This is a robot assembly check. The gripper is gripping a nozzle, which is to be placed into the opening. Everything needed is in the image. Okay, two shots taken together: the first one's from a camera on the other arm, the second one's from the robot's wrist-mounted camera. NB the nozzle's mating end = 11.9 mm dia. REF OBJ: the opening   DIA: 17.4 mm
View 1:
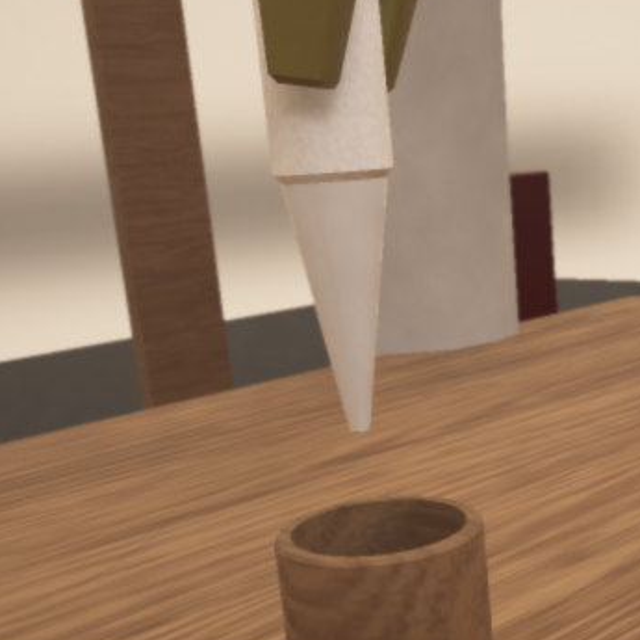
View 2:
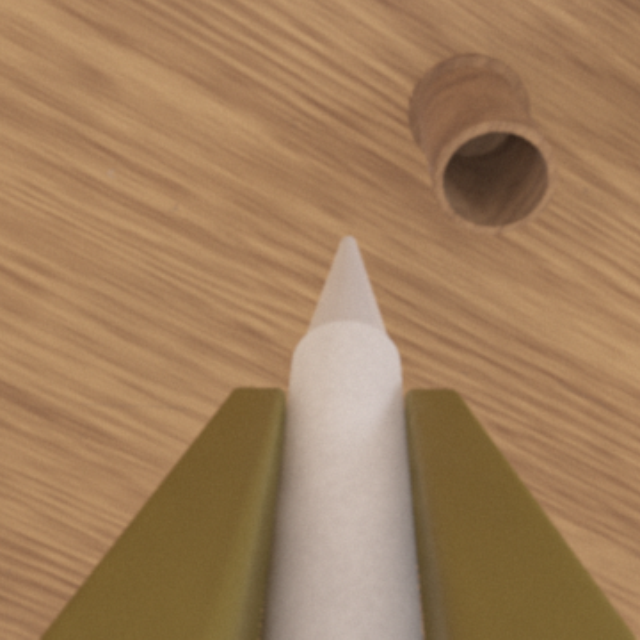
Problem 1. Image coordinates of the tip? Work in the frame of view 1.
(360, 429)
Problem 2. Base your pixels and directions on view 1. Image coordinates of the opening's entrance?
(379, 525)
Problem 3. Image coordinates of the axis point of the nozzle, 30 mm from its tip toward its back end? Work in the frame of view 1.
(333, 169)
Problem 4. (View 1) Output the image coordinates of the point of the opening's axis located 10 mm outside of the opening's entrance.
(368, 427)
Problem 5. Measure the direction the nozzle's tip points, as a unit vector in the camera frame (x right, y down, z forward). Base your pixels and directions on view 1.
[0.07, 0.97, 0.25]
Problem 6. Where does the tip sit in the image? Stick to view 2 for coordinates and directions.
(348, 242)
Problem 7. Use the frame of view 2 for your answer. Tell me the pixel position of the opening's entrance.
(495, 180)
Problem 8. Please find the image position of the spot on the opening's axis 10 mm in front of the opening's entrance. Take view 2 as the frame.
(507, 209)
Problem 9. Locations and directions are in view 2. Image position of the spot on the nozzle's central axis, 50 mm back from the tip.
(343, 502)
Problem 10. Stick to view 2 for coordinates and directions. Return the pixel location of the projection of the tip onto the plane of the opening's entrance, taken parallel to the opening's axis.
(348, 230)
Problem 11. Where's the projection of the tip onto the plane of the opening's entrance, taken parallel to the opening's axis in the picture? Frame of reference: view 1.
(363, 461)
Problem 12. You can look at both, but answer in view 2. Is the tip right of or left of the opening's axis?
left
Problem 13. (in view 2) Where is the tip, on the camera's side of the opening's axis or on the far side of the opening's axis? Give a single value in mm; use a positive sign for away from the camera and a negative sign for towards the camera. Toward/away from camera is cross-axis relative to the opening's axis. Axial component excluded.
4.7
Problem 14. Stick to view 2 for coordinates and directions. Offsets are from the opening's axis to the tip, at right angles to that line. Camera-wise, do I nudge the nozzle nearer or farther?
nearer
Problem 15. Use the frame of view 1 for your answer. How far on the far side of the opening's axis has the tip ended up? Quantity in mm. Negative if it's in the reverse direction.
25.7
